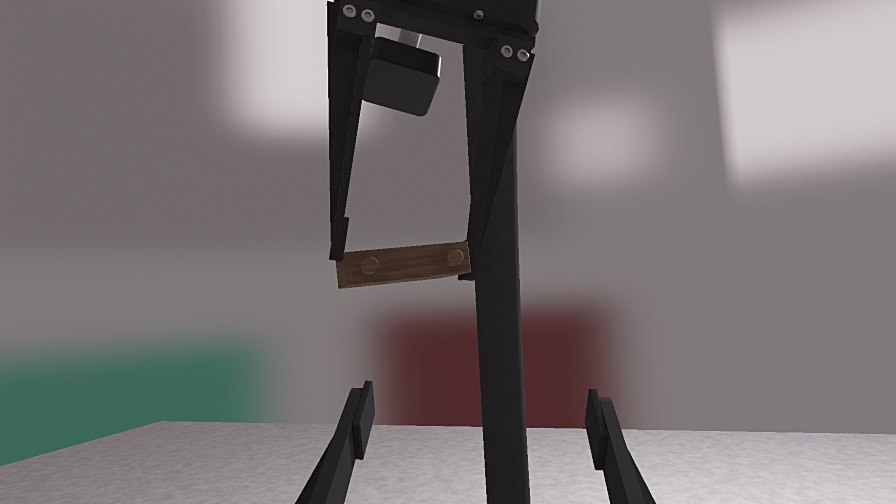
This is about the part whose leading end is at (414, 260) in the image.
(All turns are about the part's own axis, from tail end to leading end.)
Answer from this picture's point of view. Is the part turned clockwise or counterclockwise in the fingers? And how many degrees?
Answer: Counterclockwise, 14 deg
